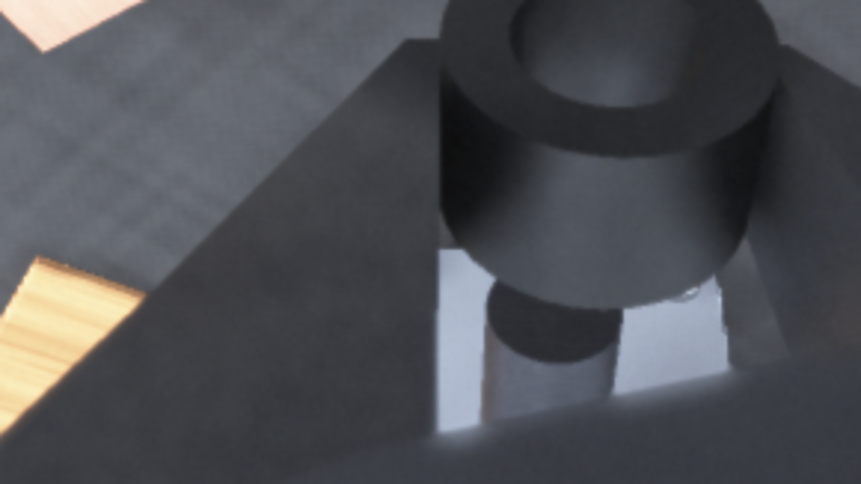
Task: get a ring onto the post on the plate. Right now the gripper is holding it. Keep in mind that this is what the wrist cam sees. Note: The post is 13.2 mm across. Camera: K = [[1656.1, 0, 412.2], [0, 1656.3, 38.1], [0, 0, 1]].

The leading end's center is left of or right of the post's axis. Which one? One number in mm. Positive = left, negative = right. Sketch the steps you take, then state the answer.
Leading end at (592, 190), post at (554, 308)
Gap along the axis ≈ 20.5 mm
Pushed straight on, it lands at (575, 341)
Its miss has a component of 24.3 px right
Scale that way ≈ 10.62 px/mm
Offset = 24.3 / 10.62 = 2.3 mm
Final answer: -2.3

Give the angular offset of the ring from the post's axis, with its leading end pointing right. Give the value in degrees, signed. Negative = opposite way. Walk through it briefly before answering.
Leading end at (592, 190)
10 mm back along its center line: (601, 105)
If it were straight, that would be at (601, 105)
The difference has a component of 0.3 px right
At about 12.32 px/mm, that's 0.3 / 12.32 = 0.0 mm
Its back end leans asin(0.0 / 10) = 0° that way
Final answer: 0

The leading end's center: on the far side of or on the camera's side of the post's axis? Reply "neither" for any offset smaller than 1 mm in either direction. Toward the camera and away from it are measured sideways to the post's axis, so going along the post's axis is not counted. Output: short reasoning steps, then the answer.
Leading end at (592, 190), post at (554, 308)
Gap along the axis ≈ 20.5 mm
Pushed straight on, it lands at (575, 341)
Its miss has a component of 30.3 px towards the camera
Scale that way ≈ 8.25 px/mm
Offset = 30.3 / 8.25 = 3.7 mm
Final answer: Camera's side

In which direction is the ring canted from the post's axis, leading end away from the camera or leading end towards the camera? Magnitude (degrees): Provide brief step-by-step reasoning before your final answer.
If it were straight, the ring would be seen about 44° from end-on
It's seen about 44° from end-on
Its back end leans 44 - 44 = 0°
Final answer: 0°
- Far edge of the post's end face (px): (560, 257)
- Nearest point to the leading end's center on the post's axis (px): (568, 157)
